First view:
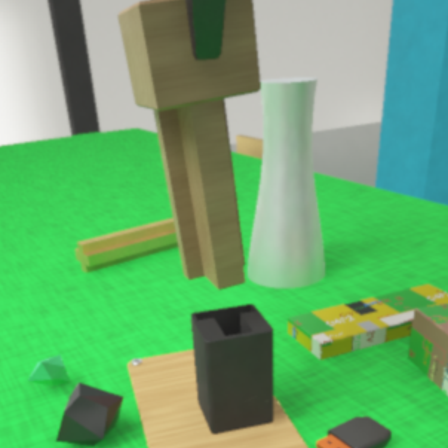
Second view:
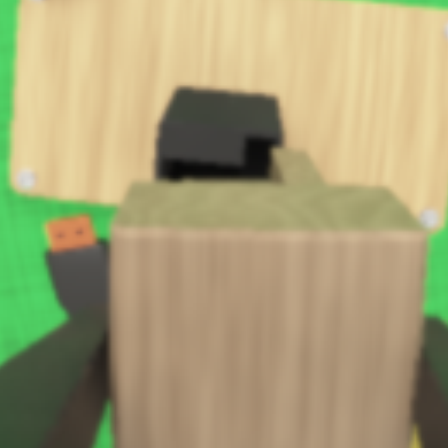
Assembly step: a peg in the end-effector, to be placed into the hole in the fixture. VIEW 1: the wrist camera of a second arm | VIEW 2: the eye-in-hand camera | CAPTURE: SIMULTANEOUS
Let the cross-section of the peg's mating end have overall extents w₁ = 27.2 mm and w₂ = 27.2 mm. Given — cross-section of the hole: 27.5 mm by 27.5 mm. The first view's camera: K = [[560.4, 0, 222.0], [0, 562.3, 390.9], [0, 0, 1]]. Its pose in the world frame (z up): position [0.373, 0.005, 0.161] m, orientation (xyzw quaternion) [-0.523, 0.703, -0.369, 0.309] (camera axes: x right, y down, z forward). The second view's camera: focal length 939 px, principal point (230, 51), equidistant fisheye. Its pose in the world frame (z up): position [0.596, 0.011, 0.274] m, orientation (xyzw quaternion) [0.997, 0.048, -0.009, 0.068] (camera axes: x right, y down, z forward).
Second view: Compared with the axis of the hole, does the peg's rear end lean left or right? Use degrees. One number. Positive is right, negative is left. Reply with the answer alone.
2
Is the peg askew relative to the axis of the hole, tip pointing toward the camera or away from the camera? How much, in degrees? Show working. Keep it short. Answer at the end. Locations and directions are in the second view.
Tip at (243, 206)
50 mm back along its center line: (251, 268)
If it were straight, that would be at (239, 291)
The difference has a component of 23.4 px toward the camera
At about 5.3 px/mm, that's 23.4 / 5.3 = 4.4 mm
Its rear end leans asin(4.4 / 50) = 5° that way, so its tip points away from the camera
Final answer: 5° away
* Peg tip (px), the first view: (221, 277)
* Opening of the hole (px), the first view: (230, 321)
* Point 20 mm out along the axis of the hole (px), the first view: (228, 278)
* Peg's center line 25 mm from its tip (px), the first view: (213, 220)
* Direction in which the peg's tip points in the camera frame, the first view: [0.14, 0.84, 0.53]
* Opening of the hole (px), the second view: (215, 187)
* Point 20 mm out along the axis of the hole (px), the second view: (212, 212)
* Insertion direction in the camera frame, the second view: [0.02, -0.13, 0.99]
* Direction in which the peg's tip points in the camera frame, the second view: [-0.01, -0.05, 1.00]
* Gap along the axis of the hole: 18.0 mm
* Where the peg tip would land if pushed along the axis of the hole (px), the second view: (243, 185)
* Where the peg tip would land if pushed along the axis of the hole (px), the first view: (223, 315)
